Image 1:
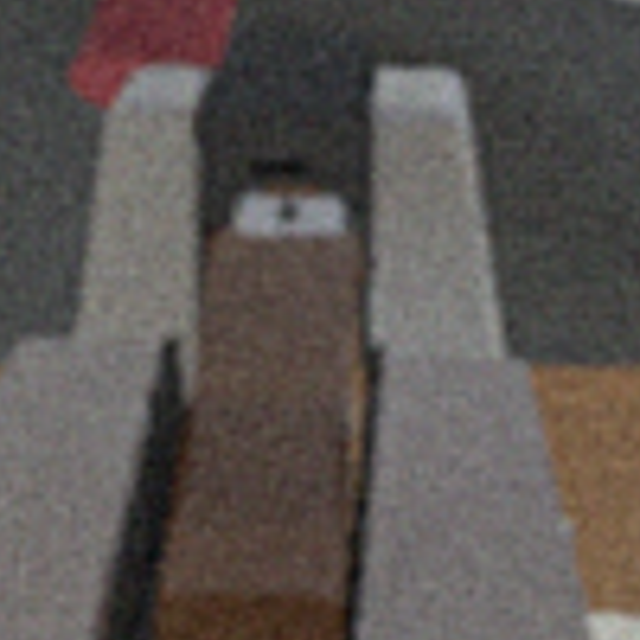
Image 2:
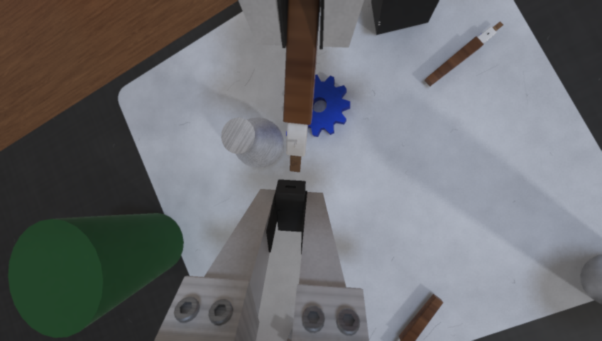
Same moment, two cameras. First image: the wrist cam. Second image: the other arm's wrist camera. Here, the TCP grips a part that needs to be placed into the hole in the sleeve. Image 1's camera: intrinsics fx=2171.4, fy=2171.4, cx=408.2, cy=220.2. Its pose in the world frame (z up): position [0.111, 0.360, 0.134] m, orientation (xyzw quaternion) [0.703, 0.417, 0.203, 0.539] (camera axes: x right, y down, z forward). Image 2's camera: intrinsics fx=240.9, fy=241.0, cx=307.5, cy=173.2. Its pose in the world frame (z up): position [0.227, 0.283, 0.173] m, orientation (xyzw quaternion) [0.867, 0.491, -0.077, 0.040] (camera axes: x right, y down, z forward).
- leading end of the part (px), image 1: x=293, y=196
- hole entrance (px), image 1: x=278, y=169
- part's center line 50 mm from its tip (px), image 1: x=265, y=492
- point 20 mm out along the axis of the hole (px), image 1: x=253, y=267
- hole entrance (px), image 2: x=290, y=186
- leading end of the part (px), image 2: x=294, y=171
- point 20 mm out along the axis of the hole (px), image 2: x=289, y=143
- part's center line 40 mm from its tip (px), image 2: x=301, y=55
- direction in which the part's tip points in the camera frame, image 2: [-0.08, 0.80, 0.60]
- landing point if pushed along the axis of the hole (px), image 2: x=295, y=185
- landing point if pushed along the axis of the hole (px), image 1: x=301, y=162
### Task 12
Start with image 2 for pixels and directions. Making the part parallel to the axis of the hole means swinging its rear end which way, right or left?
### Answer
left
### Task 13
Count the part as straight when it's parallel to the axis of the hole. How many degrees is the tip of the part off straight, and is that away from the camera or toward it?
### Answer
3°, toward the camera
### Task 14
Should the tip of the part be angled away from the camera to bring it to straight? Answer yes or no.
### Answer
yes
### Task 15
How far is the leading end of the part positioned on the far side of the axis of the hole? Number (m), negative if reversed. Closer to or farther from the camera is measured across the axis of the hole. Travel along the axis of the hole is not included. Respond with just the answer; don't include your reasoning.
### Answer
0.0004
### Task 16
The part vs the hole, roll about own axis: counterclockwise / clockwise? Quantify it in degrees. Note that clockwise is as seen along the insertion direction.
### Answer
Can't tell exactly from this view: somewhere between 10° clockwise and 18° counterclockwise. I'd look again from closer, or from another side.
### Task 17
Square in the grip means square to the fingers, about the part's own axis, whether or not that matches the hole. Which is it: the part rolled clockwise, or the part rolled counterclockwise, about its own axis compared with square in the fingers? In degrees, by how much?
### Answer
Can't tell exactly from this view: somewhere between 22° clockwise and 7° counterclockwise. I'd look again from closer, or from another side.
